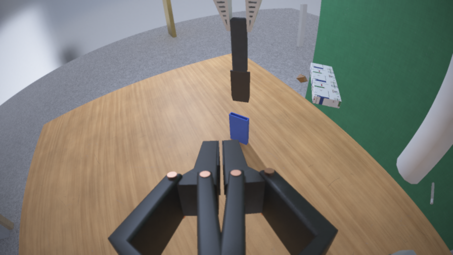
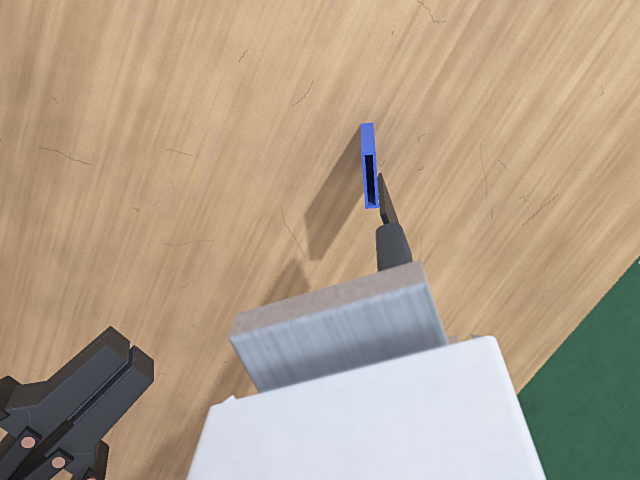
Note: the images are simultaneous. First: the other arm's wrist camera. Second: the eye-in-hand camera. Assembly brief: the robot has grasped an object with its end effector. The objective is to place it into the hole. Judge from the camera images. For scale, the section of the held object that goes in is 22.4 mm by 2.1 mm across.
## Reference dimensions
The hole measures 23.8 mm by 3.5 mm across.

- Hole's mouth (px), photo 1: (238, 116)
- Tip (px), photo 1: (240, 101)
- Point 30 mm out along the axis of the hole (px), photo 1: (238, 97)
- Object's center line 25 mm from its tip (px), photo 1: (240, 84)
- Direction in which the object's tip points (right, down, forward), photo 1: [0.06, 0.71, 0.70]
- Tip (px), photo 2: (387, 194)
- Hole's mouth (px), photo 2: (370, 180)
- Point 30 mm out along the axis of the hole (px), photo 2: (371, 208)
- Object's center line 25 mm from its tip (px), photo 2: (390, 220)
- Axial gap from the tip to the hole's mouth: 19 mm
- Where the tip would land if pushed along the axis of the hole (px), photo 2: (385, 177)
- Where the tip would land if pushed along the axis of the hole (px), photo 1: (240, 113)
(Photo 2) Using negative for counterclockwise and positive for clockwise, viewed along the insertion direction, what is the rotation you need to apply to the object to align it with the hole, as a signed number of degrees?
+16°
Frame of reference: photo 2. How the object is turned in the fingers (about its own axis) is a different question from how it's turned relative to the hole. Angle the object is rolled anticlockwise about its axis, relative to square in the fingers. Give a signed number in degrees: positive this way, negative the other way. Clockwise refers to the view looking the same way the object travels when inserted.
0
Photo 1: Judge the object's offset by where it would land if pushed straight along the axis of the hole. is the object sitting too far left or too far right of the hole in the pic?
too far right
